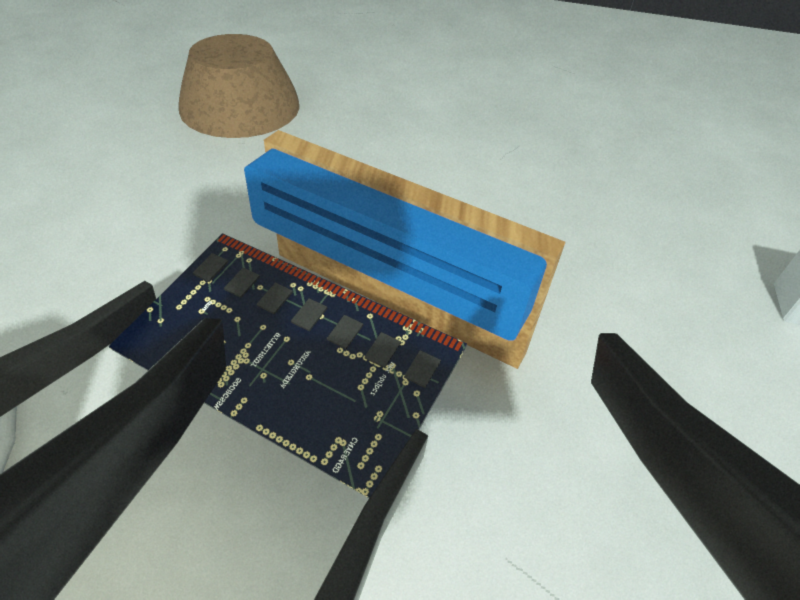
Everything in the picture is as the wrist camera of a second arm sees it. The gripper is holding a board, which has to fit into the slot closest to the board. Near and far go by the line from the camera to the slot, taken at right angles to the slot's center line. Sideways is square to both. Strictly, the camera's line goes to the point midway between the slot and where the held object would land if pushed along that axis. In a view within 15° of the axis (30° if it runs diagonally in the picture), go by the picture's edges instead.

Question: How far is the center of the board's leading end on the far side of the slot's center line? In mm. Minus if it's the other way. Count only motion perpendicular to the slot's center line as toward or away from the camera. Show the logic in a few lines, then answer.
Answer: Leading end at x=335, y=285, slot at x=371, y=253
Gap along the axis ≈ 23.2 mm
Pushed straight in, it lands at x=371, y=247
Its miss has a component of 4.5 px closer to the camera
Scale that way ≈ 1.7 px/mm
Offset = 4.5 / 1.7 = 2.6 mm
Answer: -2.6
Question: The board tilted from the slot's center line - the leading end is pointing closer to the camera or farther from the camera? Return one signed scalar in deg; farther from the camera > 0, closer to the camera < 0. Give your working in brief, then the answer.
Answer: If it were straight, the board would be seen about 56° from end-on
It's seen about 62° from end-on
Its rear end leans 62 - 56 = 6° farther from the camera, so its leading end points closer to the camera
Answer: -6
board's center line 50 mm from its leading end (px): x=243, y=402
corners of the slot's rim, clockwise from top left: x=264, y=201, x=495, y=304, x=493, y=312, x=265, y=209
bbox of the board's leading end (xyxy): [228, 235, 459, 342]
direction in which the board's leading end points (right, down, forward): [0.49, -0.70, 0.52]
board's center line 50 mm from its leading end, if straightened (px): x=235, y=388
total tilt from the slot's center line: 8°
